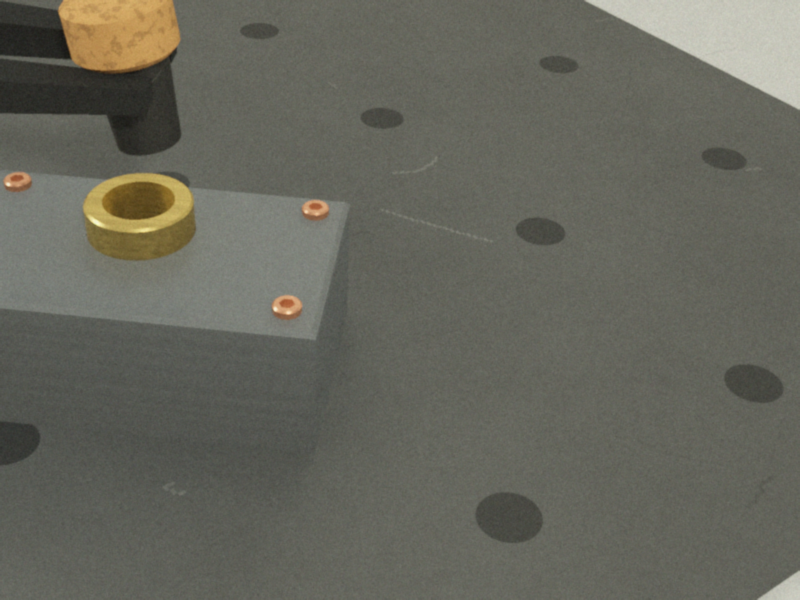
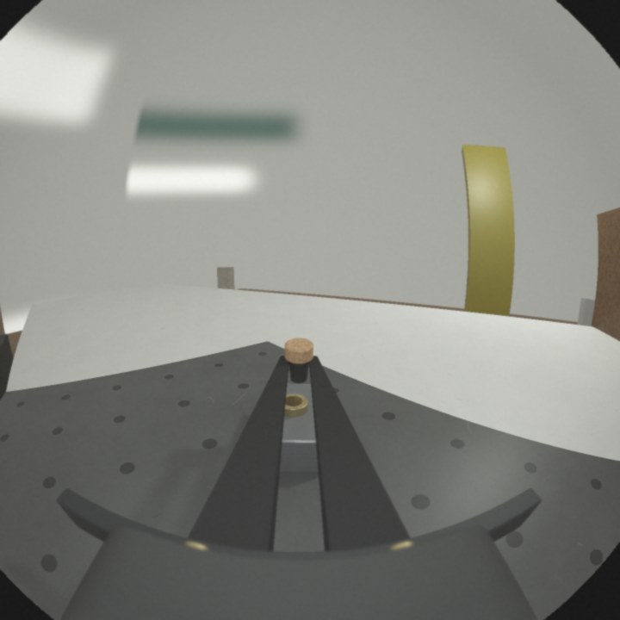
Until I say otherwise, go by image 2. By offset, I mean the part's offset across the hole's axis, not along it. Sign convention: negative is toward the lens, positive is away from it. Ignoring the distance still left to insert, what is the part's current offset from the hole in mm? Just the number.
4
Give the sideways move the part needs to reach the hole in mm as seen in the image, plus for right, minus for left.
-4 mm
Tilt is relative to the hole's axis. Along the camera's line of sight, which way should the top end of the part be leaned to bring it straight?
Away from the camera
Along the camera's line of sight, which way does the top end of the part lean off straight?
Toward the camera
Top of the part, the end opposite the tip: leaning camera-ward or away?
Camera-ward
